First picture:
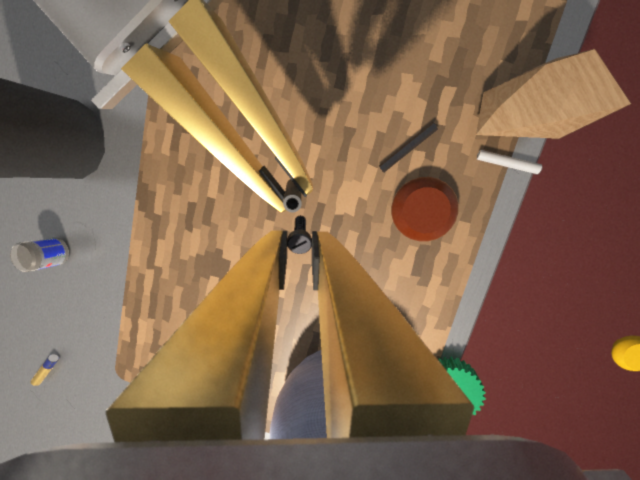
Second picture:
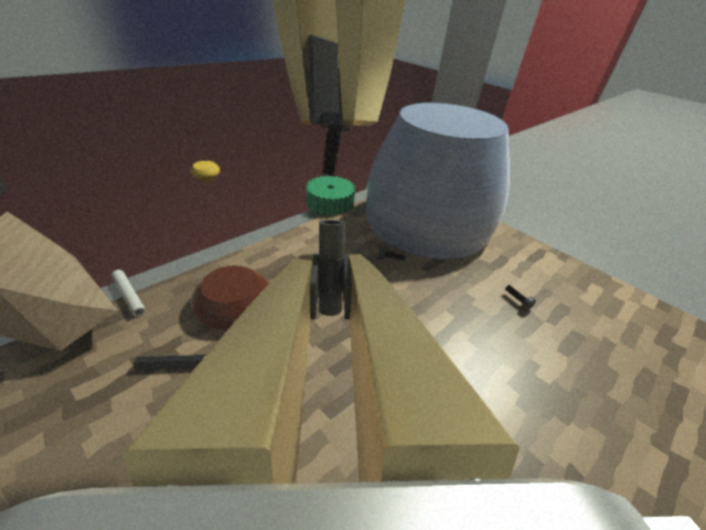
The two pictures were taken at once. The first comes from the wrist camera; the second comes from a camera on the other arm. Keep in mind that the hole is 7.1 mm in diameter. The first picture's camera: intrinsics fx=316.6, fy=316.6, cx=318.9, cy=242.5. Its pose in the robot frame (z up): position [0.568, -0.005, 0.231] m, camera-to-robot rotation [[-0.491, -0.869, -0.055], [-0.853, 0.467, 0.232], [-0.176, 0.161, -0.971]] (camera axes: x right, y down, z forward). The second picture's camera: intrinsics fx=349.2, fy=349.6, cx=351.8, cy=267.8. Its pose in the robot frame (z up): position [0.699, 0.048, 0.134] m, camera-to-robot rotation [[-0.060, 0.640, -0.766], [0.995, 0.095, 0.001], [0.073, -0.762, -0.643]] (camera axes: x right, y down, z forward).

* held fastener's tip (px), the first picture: [300, 219]
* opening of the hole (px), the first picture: [292, 203]
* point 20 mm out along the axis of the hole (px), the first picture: [291, 216]
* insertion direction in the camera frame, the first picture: [-0.05, -0.43, 0.90]
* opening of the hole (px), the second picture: [332, 222]
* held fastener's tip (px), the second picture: [328, 175]
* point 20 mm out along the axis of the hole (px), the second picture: [333, 168]
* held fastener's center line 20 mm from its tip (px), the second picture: [335, 121]
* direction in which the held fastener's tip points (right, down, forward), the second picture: [-0.15, 0.97, 0.20]
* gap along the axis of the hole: 17 mm
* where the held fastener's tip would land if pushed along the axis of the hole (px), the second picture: [327, 219]
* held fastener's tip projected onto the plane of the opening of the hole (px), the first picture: [300, 208]
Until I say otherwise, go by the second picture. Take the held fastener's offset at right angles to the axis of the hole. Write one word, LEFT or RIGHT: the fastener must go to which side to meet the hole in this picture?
RIGHT
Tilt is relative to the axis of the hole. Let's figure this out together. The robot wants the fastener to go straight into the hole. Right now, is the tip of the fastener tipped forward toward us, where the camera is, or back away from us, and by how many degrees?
Forward toward us, 7 degrees.
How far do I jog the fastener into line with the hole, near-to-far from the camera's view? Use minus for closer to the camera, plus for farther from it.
-5 mm
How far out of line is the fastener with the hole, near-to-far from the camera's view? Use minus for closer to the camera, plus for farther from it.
+5 mm
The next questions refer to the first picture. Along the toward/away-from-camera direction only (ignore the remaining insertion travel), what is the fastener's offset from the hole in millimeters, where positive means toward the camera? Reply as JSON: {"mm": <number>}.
{"mm": -3}
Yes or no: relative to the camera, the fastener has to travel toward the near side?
Yes
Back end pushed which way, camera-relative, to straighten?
Toward the camera.
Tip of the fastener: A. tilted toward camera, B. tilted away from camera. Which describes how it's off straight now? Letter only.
A
